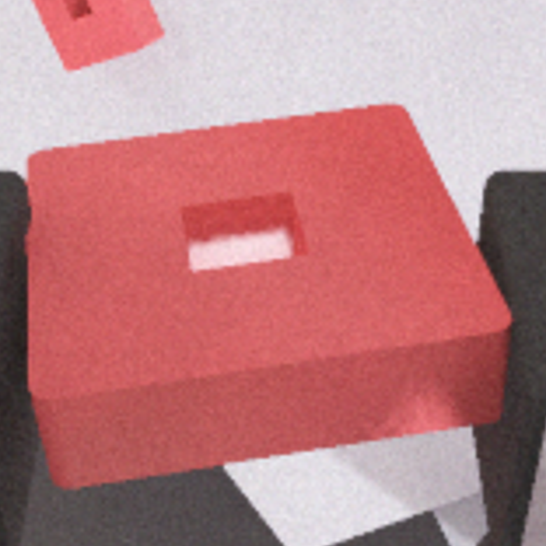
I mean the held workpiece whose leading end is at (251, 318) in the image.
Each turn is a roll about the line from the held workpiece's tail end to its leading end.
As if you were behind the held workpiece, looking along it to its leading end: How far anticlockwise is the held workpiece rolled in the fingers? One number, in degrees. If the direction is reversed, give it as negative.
9

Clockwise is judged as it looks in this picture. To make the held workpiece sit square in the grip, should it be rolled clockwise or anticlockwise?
Clockwise

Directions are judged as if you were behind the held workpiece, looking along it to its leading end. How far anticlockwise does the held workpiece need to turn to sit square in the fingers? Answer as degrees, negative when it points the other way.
-9

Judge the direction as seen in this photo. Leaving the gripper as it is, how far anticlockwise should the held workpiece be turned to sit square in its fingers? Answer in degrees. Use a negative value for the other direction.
-9
